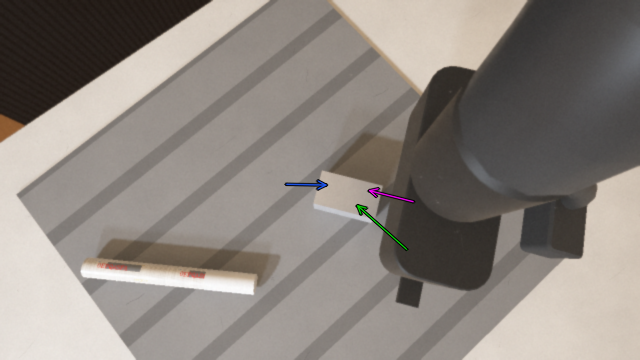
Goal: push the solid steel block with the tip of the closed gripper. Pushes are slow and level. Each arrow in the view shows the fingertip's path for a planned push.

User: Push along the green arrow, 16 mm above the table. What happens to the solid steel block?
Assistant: It slides along with almost no turn.
